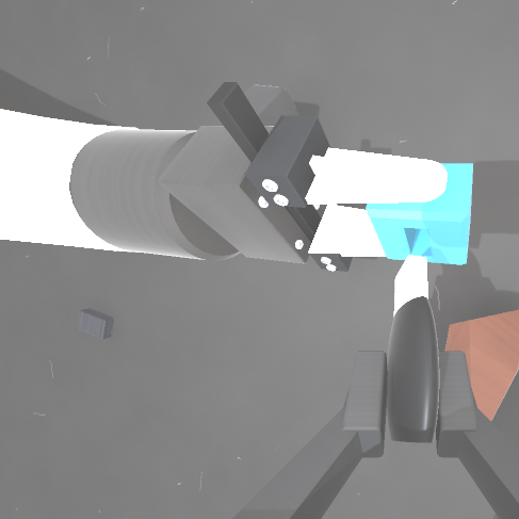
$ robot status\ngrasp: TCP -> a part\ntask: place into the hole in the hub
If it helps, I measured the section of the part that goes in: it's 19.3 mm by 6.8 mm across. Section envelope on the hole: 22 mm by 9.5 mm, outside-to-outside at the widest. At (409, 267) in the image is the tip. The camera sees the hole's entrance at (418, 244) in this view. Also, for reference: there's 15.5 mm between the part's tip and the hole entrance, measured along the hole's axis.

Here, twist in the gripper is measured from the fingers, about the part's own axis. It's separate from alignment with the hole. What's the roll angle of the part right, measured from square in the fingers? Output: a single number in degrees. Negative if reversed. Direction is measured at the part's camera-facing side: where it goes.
17
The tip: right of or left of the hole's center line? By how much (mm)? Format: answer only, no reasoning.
1 mm left
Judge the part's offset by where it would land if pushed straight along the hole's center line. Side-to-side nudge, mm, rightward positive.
1 mm
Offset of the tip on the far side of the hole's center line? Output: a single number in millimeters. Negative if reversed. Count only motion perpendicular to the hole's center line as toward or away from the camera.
-8
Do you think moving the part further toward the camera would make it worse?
Yes
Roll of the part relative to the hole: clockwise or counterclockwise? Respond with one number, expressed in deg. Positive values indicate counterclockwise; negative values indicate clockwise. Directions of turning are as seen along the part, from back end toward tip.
-25
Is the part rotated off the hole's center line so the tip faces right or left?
left
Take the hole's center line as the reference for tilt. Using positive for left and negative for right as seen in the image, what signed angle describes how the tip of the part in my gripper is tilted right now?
10°
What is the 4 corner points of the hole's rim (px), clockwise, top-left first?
(403, 229), (426, 230), (431, 258), (410, 256)
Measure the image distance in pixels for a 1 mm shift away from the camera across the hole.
1.2
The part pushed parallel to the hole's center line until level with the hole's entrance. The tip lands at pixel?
(416, 234)
